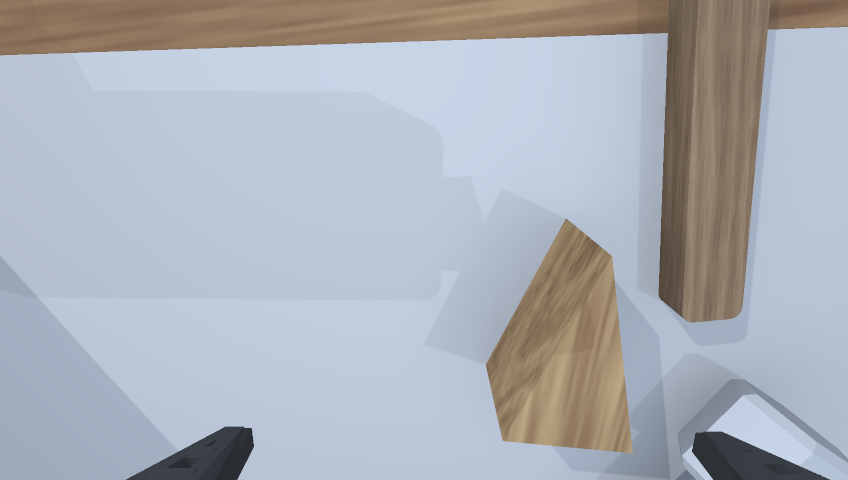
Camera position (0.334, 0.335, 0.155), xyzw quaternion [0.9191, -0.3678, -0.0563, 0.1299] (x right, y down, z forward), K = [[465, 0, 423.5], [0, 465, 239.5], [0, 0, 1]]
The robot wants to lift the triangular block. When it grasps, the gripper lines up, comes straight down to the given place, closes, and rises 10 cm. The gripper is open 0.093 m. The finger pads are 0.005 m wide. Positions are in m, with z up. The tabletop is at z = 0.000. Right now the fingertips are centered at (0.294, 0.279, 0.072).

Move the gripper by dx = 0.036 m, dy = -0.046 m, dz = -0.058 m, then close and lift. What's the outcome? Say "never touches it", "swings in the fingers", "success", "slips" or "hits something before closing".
success
